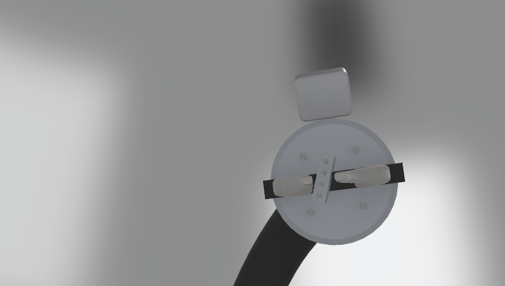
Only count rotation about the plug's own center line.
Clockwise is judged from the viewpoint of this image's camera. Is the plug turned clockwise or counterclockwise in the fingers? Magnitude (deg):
clockwise, 19°

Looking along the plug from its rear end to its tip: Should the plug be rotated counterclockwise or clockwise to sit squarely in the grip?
clockwise
